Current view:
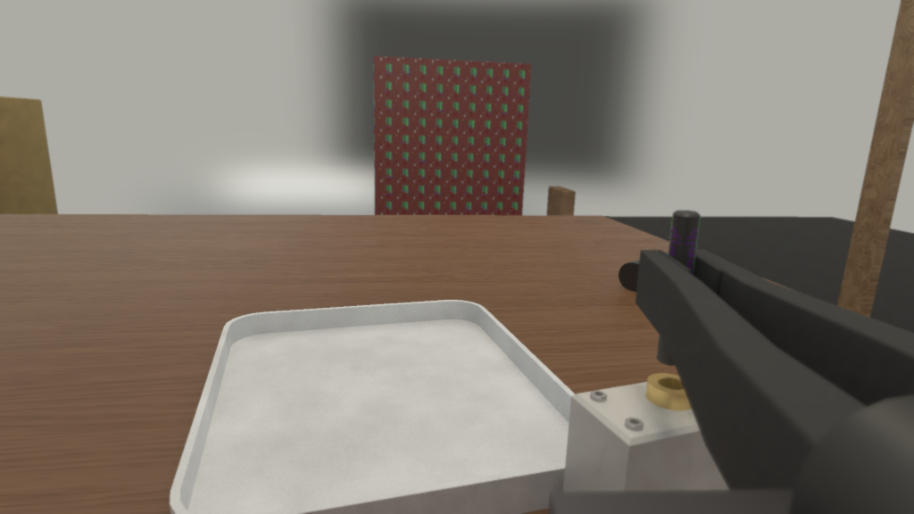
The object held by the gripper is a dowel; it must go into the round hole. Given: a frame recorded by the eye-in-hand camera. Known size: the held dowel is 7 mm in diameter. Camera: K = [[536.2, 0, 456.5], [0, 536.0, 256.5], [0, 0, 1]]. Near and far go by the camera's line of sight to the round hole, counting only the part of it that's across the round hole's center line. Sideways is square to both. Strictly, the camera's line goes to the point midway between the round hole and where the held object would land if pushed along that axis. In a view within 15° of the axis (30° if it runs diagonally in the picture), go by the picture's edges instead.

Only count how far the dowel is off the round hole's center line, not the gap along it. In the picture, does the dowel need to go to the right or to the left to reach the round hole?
It needs to go to the right.
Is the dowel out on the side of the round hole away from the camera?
Yes
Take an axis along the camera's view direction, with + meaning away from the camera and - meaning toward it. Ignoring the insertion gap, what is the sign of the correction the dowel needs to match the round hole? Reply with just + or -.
-
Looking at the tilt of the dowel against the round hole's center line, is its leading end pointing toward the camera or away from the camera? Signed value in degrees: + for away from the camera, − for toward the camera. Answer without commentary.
3
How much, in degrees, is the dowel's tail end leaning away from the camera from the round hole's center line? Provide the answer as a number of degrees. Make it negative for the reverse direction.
-3
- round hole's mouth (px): [671, 383]
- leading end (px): [668, 361]
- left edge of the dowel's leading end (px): [658, 359]
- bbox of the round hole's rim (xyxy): [658, 377, 685, 389]
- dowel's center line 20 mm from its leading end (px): [676, 297]
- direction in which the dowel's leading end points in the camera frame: [0.00, 0.96, 0.27]
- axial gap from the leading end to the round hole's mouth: 5 mm
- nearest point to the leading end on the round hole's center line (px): [673, 367]
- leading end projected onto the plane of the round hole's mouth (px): [666, 377]
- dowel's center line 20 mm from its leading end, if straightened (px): [677, 296]
